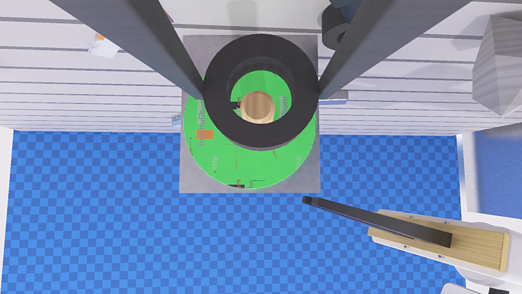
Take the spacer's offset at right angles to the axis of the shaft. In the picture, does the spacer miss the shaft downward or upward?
It misses downward in the picture.

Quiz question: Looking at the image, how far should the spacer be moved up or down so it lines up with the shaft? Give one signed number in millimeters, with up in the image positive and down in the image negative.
+2 mm

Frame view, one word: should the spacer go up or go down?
up

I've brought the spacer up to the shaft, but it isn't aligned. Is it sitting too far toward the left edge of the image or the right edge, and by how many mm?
The right edge, 2 mm

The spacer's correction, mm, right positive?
-2 mm

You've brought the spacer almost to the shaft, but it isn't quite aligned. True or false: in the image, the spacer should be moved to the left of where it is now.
True
